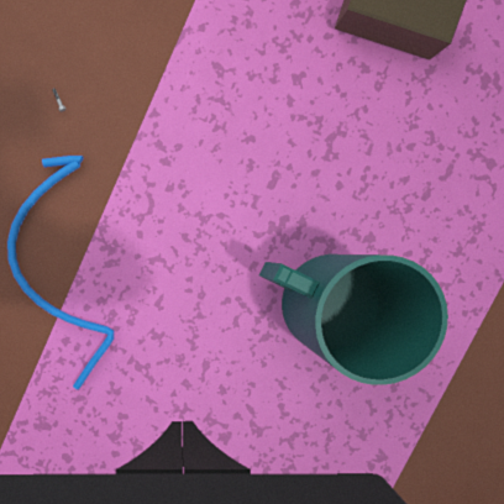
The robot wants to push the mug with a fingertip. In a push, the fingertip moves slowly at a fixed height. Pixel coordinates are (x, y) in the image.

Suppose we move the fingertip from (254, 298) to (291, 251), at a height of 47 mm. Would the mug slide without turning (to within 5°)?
No

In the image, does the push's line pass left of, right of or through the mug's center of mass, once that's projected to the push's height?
Left of it

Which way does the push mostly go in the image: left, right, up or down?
up
